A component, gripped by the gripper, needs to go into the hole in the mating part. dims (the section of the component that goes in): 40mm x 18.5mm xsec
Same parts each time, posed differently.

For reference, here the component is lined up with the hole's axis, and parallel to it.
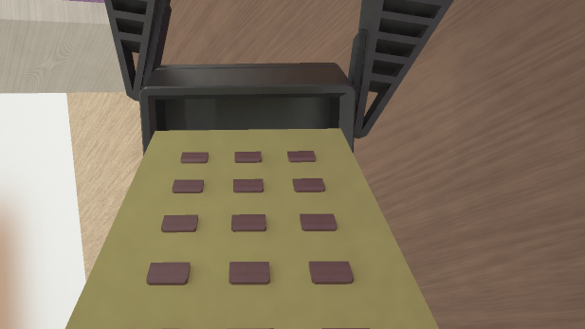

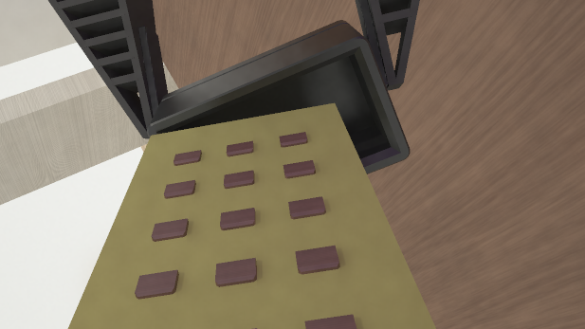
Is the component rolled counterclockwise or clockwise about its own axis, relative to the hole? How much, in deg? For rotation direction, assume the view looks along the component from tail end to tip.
13° clockwise
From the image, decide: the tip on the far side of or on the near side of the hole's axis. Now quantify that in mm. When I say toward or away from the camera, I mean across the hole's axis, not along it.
2.2 mm to the far side
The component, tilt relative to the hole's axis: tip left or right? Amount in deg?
1° right
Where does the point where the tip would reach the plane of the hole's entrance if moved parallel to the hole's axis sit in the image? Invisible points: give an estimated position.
(249, 154)
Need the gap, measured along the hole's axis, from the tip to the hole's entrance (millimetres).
0.7
